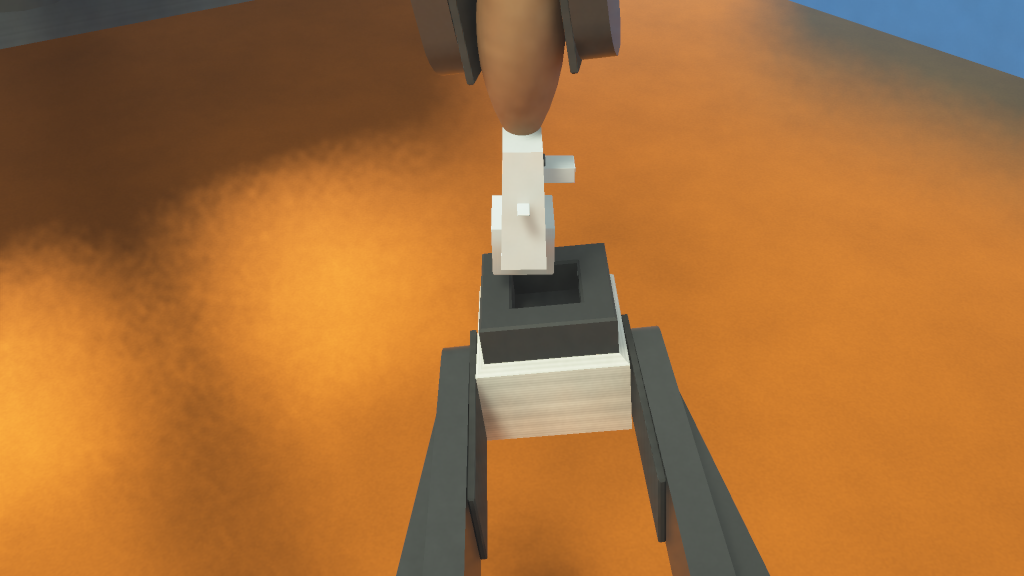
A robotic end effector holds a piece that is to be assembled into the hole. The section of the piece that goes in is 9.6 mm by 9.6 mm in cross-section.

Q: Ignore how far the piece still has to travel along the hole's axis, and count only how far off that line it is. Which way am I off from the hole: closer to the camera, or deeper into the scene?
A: Deeper into the scene.

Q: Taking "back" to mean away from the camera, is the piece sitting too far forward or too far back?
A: too far back

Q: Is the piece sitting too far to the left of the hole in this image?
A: Yes

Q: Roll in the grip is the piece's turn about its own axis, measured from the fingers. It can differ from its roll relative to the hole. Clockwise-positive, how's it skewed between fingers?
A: -10.5°

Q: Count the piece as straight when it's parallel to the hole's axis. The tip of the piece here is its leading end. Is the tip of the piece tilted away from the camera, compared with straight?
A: Yes

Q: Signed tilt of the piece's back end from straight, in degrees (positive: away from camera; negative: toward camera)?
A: -1.9°

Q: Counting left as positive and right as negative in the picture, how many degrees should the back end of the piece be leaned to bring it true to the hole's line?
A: 5.3°

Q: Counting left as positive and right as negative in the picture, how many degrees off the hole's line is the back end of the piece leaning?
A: -5.3°
